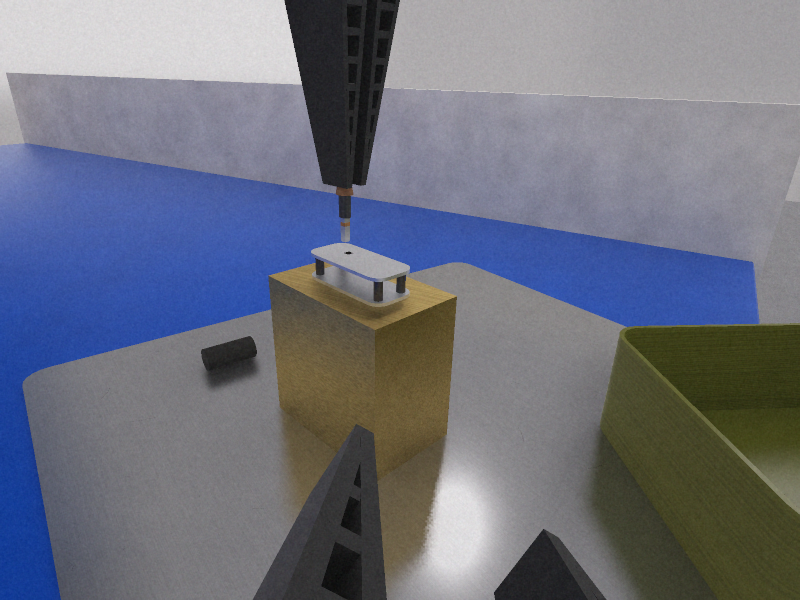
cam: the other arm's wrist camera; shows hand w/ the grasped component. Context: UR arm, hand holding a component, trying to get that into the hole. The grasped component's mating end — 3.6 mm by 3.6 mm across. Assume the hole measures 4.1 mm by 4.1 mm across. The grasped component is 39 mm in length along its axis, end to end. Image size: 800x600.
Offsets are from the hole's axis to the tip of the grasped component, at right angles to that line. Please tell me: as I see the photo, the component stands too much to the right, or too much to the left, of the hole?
Too much to the left
